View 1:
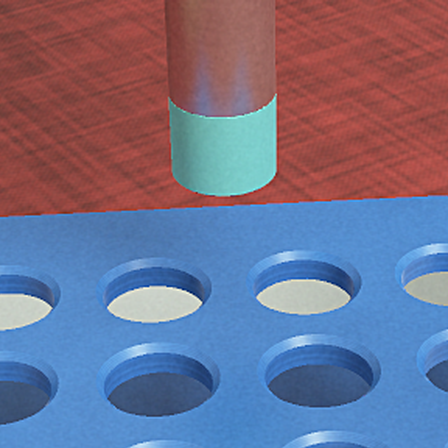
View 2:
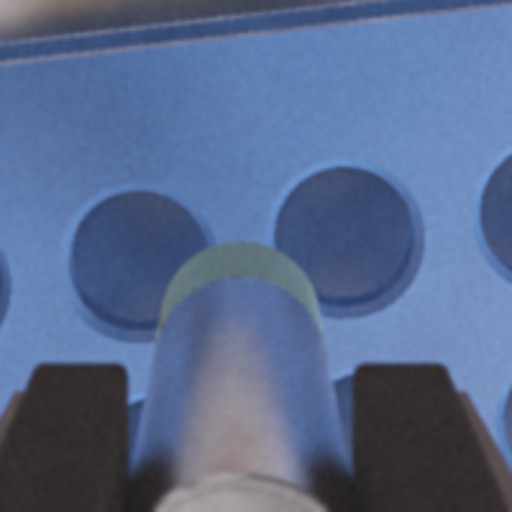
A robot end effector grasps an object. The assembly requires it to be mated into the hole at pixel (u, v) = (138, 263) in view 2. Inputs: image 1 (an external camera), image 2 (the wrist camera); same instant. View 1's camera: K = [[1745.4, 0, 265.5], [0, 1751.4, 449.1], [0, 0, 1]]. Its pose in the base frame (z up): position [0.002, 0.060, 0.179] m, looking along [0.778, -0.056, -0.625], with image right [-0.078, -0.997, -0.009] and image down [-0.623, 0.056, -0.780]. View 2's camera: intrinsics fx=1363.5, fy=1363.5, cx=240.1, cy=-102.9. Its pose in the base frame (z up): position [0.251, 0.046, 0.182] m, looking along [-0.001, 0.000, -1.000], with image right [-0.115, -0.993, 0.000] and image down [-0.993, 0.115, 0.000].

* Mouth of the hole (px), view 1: (153, 289)
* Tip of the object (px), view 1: (224, 171)
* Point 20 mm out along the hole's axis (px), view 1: (146, 166)
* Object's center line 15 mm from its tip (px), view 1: (221, 71)
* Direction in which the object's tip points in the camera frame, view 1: [0.01, 0.78, 0.63]
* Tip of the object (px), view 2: (240, 319)
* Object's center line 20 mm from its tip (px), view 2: (240, 401)
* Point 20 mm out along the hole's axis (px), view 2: (121, 323)
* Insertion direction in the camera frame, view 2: [0.00, 0.00, 1.00]
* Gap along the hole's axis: 19 mm
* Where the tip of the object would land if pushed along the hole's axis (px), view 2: (240, 261)
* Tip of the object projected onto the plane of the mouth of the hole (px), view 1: (227, 289)

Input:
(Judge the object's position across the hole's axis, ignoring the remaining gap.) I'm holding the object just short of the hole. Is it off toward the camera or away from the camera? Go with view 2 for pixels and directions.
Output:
It's off toward the camera.

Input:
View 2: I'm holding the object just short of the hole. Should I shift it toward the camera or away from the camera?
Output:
I should shift it away from the camera.
